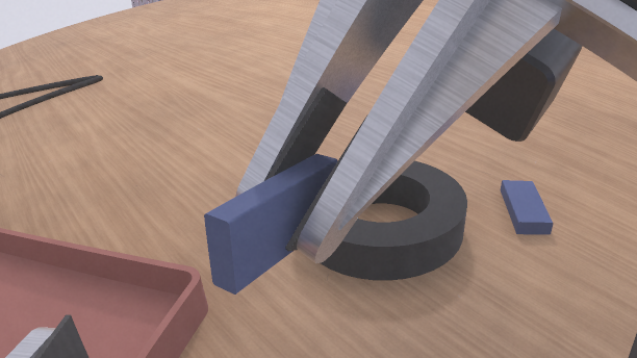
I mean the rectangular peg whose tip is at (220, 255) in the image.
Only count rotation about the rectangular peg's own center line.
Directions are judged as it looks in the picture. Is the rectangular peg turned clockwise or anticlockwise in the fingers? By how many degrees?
Anticlockwise, 19.3°
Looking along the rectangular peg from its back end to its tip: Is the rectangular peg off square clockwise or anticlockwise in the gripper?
Clockwise
